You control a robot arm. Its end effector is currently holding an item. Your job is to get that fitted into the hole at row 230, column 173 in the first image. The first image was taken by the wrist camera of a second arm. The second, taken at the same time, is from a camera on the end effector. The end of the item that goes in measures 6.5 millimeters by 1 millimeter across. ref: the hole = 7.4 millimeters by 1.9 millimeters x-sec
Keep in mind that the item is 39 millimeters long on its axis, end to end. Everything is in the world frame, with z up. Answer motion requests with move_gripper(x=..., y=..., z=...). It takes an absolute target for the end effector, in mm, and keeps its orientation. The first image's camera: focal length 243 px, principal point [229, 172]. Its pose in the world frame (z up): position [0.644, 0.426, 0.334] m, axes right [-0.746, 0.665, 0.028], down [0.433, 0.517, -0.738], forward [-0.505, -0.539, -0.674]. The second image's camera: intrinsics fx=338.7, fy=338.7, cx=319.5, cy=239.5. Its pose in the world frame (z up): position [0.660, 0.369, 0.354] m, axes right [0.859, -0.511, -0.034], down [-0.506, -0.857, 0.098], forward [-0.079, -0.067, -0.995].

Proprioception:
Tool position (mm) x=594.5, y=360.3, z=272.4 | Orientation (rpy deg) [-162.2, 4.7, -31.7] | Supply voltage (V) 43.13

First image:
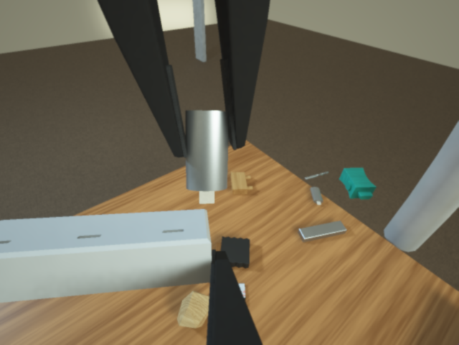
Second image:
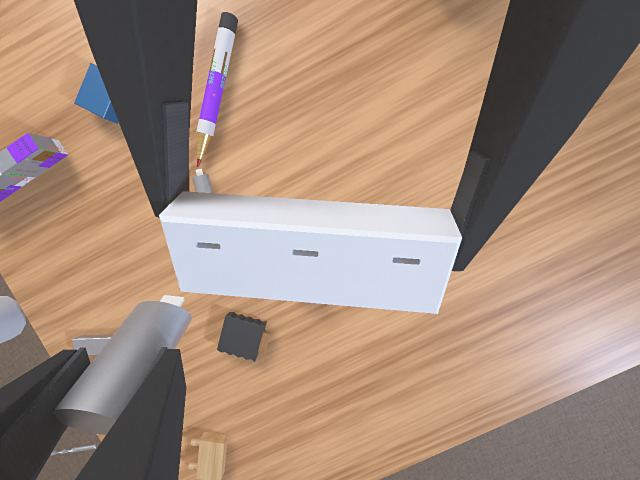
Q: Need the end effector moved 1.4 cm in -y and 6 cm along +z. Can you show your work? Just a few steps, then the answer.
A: Now at x=594.5, y=360.3, z=272.4
Move by x=0.0, y=-14.0, z=60.0
x: 594.5 + 0.0 = 594.5
y: 360.3 - 14.0 = 346.3
z: 272.4 + 60.0 = 332.4
Answer: move_gripper(x=594.5, y=346.3, z=332.4)

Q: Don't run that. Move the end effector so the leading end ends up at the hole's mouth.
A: move_gripper(x=614.9, y=367.9, z=279.8)
